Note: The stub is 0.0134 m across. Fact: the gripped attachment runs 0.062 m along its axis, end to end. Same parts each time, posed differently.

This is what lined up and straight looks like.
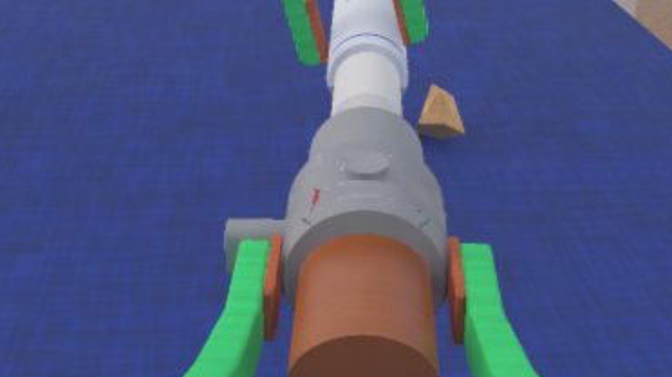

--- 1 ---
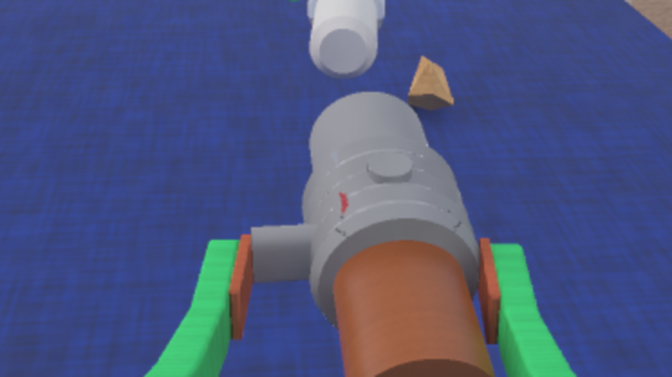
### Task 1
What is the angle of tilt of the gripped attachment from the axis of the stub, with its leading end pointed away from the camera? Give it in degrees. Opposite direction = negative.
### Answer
-6
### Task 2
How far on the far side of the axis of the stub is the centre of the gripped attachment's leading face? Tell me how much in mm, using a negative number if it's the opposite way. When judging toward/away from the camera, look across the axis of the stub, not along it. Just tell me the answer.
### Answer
5.5
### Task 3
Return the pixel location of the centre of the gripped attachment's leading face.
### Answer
(366, 140)
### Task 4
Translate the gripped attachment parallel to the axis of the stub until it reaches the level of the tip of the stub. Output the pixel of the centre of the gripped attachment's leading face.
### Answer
(367, 78)
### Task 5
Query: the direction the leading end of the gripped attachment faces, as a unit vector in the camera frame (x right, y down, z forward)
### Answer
[-0.10, -0.45, 0.89]

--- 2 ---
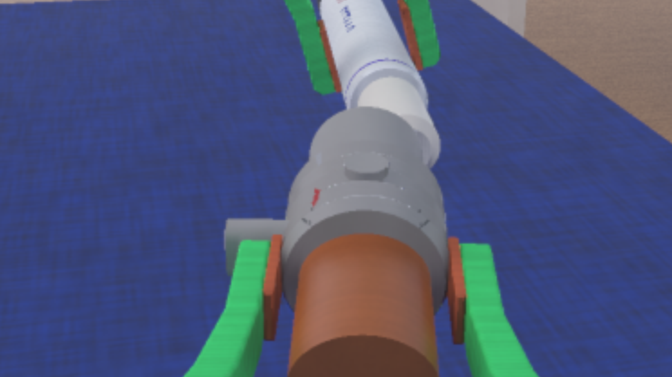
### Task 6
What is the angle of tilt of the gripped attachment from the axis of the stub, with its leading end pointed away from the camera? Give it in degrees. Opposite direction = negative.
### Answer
-1
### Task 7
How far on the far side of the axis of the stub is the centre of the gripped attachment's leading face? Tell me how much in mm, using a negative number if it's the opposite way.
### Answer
-6.2
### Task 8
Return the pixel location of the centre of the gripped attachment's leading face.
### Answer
(366, 157)
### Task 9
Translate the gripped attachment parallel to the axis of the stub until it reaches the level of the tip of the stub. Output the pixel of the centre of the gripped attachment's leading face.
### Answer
(359, 135)
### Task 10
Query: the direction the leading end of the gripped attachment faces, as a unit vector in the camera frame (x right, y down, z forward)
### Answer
[0.02, -0.36, 0.93]
